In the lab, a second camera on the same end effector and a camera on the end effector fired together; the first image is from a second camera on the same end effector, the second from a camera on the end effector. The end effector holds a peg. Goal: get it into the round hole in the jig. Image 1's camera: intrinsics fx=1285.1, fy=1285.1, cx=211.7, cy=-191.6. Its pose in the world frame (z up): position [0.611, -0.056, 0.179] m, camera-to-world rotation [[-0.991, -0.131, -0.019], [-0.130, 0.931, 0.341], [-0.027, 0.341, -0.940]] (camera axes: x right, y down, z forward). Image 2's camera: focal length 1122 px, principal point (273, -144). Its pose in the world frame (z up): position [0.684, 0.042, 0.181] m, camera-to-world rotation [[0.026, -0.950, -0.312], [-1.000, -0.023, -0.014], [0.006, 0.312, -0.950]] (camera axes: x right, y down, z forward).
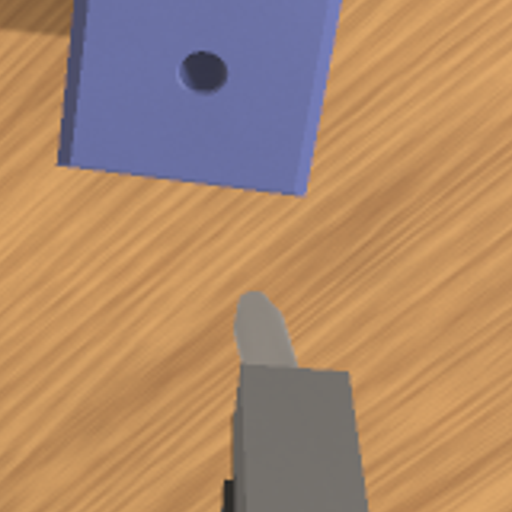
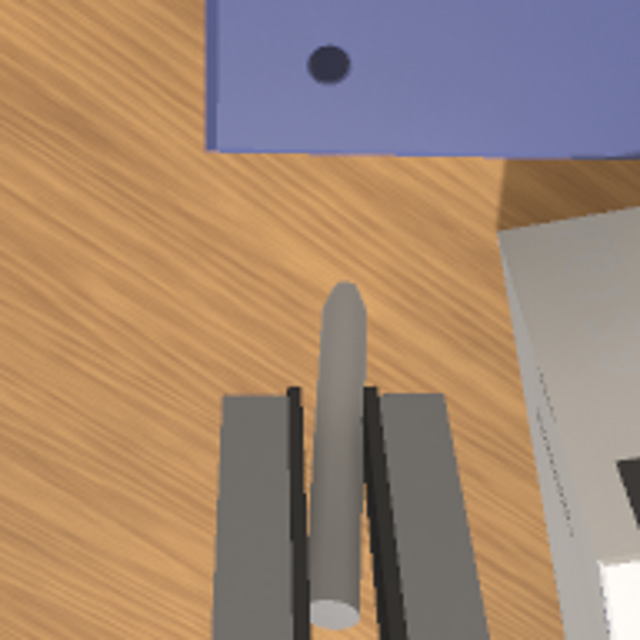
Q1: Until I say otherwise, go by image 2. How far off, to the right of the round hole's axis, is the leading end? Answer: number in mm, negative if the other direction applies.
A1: -1
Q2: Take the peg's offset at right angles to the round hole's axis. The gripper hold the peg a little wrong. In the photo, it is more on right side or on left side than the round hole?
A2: Left side
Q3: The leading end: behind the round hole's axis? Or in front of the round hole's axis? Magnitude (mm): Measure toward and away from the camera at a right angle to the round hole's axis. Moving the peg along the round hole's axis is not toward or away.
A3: 6 mm behind
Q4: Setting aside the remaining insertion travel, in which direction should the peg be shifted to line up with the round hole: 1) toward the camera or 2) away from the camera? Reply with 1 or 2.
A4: 1
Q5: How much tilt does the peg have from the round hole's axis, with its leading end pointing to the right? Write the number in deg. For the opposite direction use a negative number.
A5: 7
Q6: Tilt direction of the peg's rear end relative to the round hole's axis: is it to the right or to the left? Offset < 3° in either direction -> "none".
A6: left
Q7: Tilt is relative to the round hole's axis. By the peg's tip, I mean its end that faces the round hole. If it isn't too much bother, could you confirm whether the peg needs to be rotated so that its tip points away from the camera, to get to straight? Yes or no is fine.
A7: Yes
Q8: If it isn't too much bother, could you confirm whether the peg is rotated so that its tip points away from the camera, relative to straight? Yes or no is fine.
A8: No
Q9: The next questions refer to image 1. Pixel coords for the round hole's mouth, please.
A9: (201, 73)
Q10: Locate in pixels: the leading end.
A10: (251, 300)
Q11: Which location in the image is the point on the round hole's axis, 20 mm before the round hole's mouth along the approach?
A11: (195, 168)
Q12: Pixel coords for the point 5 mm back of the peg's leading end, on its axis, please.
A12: (263, 342)
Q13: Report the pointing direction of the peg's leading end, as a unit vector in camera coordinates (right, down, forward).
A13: [-0.19, -0.45, 0.87]
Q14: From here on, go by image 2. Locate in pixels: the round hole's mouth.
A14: (329, 65)
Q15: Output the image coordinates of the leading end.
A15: (345, 289)
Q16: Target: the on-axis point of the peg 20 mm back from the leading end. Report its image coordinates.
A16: (337, 464)
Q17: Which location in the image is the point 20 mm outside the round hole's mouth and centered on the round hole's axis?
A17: (337, 141)
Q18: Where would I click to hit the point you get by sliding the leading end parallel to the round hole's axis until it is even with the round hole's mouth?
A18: (327, 103)
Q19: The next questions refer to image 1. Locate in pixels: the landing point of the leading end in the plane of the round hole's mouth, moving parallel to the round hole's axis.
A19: (251, 80)
